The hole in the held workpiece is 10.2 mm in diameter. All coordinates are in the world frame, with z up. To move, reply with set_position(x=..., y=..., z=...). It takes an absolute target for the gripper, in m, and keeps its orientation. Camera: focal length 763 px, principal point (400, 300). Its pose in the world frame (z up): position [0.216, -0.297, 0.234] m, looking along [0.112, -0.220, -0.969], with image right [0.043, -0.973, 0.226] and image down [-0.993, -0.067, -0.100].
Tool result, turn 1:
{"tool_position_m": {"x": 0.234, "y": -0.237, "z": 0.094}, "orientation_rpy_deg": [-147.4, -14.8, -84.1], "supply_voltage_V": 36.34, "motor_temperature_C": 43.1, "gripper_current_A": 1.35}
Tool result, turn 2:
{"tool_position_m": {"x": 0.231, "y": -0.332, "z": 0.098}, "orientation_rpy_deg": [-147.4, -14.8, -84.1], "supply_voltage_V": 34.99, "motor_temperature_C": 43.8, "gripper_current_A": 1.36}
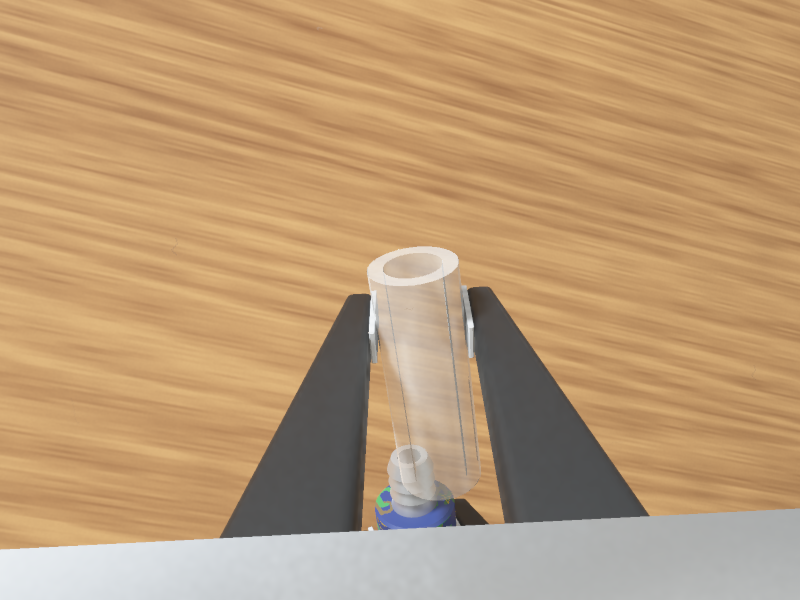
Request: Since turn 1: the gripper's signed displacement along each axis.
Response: {"x": -0.003, "y": -0.095, "z": 0.004}

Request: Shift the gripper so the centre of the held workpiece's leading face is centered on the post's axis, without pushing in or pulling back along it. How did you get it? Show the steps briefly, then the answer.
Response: Now at {"x": 0.231, "y": -0.332, "z": 0.098}
Move by {"x": 0.004, "y": 0.005, "z": -0.009}
x: 0.231 + 0.004 = 0.235
y: -0.332 + 0.005 = -0.327
z: 0.098 - 0.009 = 0.089
So: set_position(x=0.235, y=-0.327, z=0.089)

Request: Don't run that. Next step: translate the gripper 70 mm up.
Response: set_position(x=0.231, y=-0.332, z=0.168)
